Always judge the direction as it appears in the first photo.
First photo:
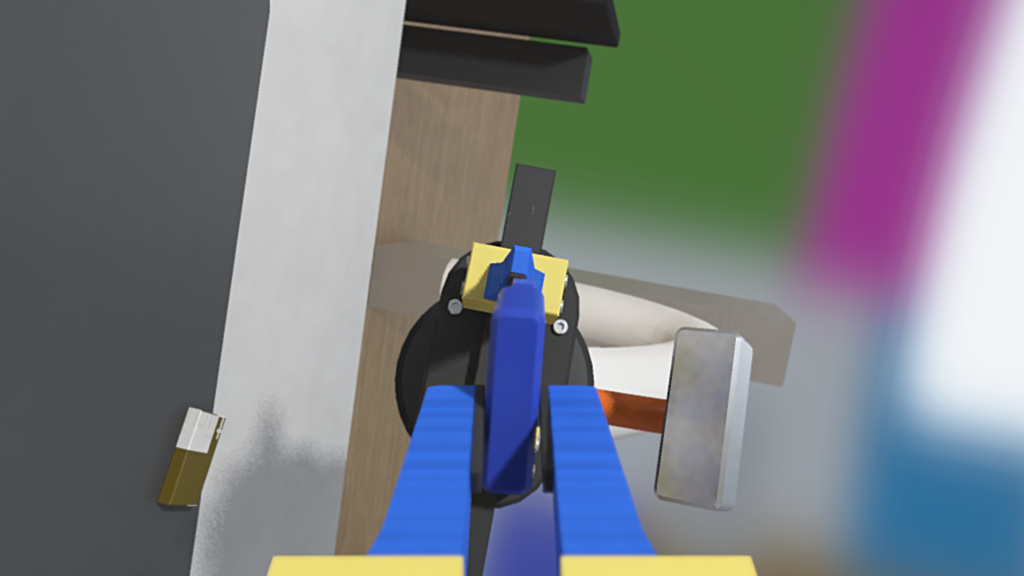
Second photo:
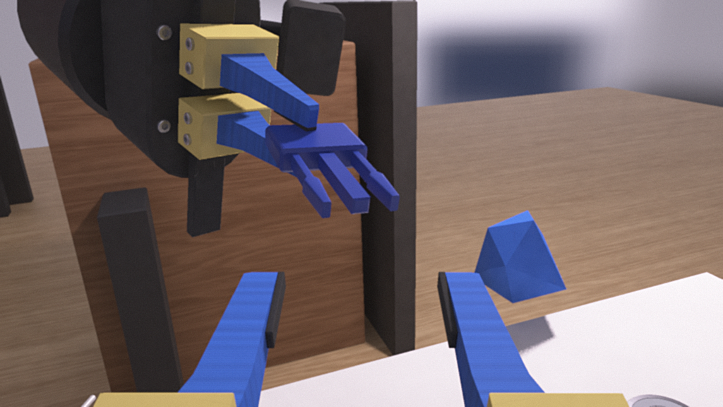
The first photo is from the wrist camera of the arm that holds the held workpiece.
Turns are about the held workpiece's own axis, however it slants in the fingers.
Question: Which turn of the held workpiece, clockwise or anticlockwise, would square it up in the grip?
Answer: Anticlockwise

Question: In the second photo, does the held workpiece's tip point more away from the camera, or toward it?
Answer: Toward
